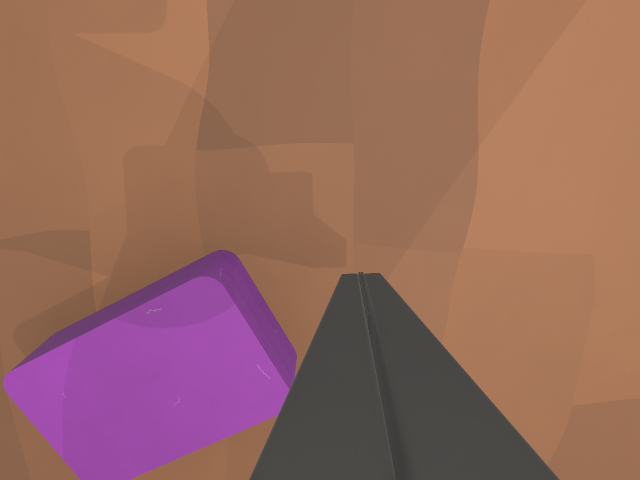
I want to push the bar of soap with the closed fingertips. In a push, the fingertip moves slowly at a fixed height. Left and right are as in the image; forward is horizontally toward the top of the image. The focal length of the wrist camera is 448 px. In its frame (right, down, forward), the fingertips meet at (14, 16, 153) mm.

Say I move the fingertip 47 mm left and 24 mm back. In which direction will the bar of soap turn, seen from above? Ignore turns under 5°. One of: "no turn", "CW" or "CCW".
no turn
